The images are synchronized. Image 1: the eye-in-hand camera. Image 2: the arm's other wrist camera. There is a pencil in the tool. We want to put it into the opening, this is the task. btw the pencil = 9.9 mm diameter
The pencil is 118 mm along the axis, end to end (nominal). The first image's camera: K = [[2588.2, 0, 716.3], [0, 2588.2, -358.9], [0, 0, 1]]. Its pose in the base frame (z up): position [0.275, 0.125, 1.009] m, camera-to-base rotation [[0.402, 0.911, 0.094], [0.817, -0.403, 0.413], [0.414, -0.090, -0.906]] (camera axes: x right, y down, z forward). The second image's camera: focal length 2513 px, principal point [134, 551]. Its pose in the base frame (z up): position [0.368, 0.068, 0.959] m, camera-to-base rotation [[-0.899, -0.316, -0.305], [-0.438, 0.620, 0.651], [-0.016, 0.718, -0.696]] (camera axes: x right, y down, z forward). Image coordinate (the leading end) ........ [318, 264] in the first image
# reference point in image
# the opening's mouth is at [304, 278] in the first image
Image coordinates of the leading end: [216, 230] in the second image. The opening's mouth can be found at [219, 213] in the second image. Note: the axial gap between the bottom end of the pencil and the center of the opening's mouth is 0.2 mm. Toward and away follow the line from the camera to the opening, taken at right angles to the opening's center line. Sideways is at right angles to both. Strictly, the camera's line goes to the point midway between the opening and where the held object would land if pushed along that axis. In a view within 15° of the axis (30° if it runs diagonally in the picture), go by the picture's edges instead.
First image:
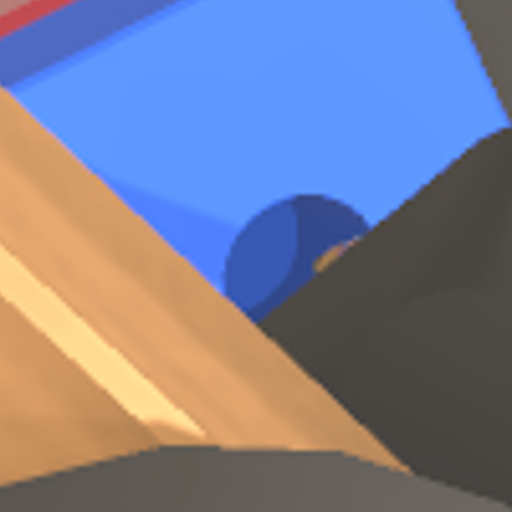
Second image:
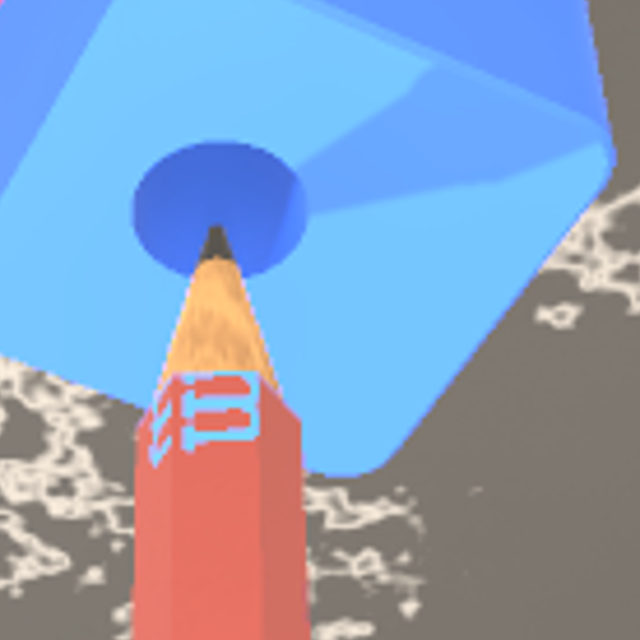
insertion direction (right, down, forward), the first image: [-0.41, 0.09, 0.91]
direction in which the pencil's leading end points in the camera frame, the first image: [-0.44, 0.13, 0.89]
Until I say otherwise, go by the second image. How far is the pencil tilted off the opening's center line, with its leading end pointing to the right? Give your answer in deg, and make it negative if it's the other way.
0
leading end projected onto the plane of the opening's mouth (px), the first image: [317, 264]
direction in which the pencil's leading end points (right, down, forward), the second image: [0.01, -0.75, 0.66]
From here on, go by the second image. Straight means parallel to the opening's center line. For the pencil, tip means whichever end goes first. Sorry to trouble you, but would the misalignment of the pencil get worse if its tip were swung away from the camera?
No
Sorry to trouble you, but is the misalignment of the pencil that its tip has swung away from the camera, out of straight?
No
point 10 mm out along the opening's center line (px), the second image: [221, 314]
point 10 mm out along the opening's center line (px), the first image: [345, 298]
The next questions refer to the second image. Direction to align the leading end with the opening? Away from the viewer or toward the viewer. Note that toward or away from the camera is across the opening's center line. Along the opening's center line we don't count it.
toward
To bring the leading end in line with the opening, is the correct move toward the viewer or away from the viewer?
toward
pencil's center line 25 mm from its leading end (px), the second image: [219, 516]
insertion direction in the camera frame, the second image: [0.02, -0.72, 0.70]
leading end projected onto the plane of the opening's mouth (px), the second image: [216, 228]
